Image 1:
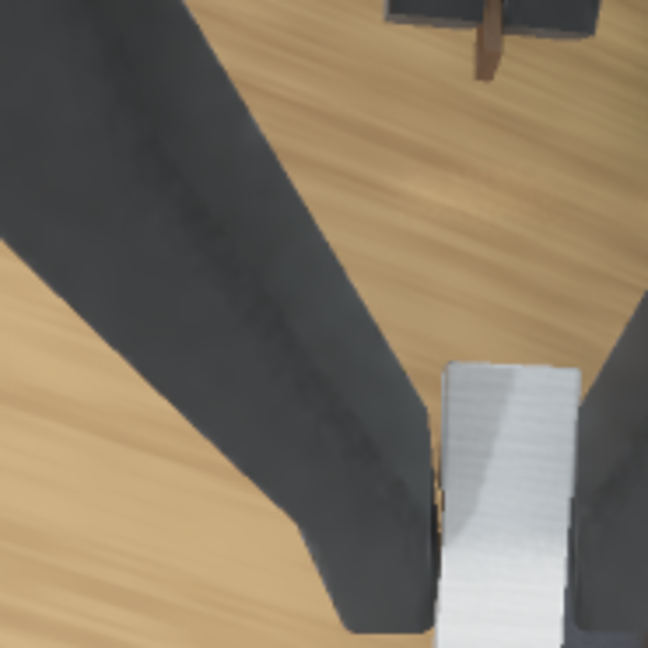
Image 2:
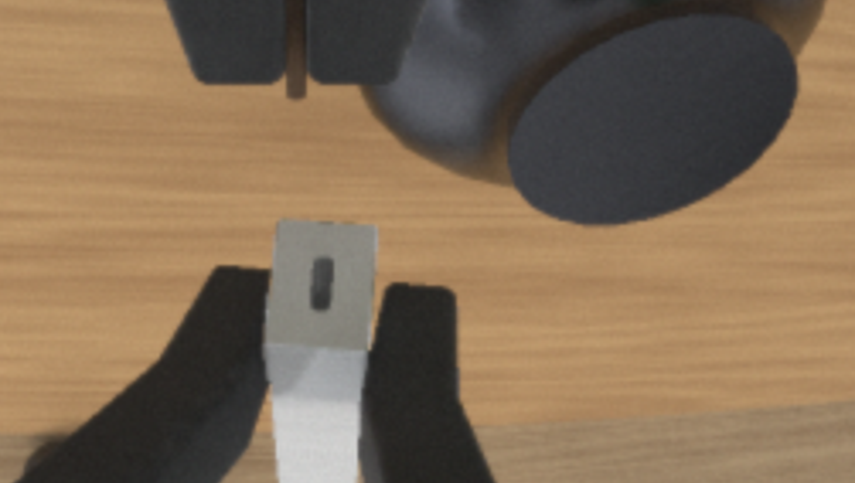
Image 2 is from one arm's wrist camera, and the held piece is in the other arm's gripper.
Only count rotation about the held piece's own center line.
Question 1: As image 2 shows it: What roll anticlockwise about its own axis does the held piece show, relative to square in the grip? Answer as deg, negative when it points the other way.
+3
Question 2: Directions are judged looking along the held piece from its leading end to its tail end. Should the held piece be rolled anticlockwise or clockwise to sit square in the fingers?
Clockwise
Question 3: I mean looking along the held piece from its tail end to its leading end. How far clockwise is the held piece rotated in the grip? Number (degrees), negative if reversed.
+3
